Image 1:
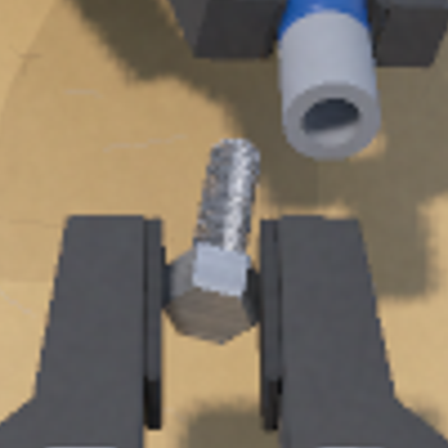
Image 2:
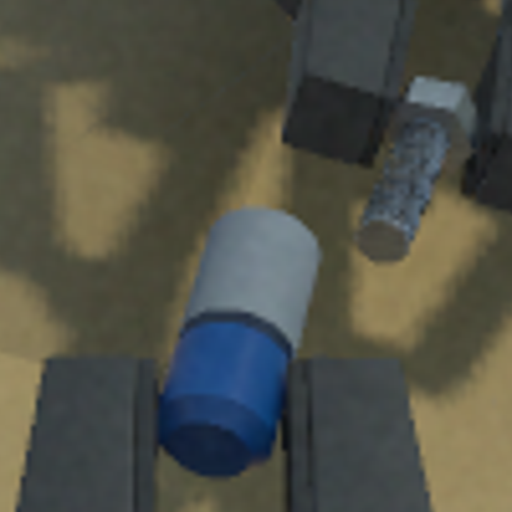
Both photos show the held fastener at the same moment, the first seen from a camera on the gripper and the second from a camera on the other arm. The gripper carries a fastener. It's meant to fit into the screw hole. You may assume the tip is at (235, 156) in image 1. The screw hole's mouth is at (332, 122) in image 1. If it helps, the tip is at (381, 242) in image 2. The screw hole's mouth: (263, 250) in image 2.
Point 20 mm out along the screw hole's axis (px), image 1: (344, 239)
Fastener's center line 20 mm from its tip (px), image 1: (213, 287)
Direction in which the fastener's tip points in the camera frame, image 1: [0.16, -0.77, 0.61]
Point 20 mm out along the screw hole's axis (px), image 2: (298, 122)
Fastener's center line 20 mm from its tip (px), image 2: (427, 135)
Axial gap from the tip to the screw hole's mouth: 6.1 mm
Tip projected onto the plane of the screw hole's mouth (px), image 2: (372, 284)
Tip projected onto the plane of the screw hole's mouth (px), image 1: (234, 122)
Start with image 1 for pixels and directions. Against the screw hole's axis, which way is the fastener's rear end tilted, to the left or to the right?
Left
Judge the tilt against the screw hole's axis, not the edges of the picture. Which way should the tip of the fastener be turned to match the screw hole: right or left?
Left
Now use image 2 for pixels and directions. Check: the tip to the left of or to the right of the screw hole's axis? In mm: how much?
Right, 11.3 mm
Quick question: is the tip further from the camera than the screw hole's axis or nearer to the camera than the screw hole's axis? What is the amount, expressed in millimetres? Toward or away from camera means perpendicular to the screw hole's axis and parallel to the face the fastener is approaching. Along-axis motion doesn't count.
Further, 1.2 mm
